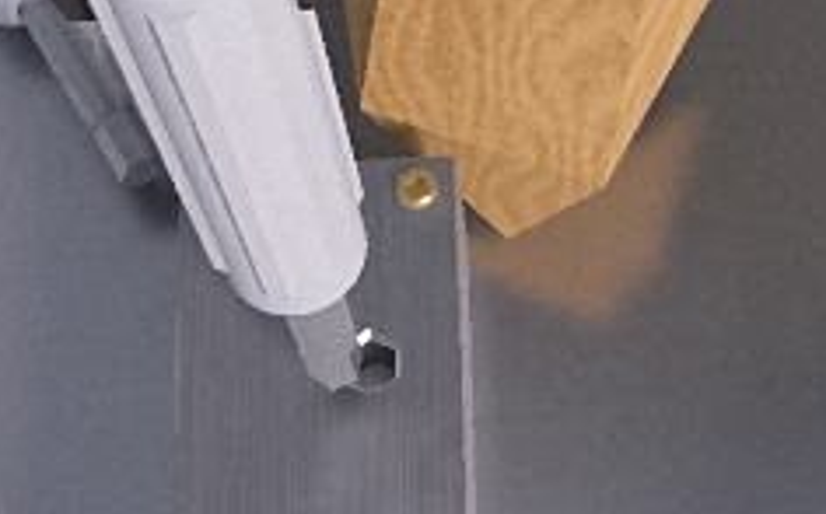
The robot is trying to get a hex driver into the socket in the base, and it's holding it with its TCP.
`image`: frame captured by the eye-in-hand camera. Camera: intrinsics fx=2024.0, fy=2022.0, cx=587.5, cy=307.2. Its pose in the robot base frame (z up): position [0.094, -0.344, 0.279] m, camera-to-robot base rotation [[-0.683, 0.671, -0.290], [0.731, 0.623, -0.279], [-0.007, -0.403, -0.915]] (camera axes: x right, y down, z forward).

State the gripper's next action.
Twist the hex driver 10.9 degrees anticlockwise, as seen from its top. Move the hex driver 4.3 mm to the right and 1.6 mm away from the viewer. Then push it straight in.
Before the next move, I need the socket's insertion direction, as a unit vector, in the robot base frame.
[0.00, 0.00, -1.00]
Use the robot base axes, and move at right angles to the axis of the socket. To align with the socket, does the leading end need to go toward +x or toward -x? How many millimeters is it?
-x, 4.5 mm
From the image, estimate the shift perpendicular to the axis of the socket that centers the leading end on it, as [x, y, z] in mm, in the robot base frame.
[-4.5, 0.7, 0.0]
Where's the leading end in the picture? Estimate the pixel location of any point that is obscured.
[336, 365]
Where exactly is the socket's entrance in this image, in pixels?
[369, 362]
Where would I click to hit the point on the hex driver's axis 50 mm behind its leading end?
[279, 206]
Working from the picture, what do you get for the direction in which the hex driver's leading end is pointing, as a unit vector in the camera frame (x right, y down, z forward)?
[0.01, 0.37, 0.93]
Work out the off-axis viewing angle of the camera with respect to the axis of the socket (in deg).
23.1 degrees
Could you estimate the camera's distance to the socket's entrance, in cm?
27.4 cm
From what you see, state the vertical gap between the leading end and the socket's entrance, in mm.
6.1 mm
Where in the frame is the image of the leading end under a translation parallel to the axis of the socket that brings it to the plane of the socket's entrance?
[342, 382]
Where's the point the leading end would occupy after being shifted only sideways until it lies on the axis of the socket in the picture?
[364, 344]
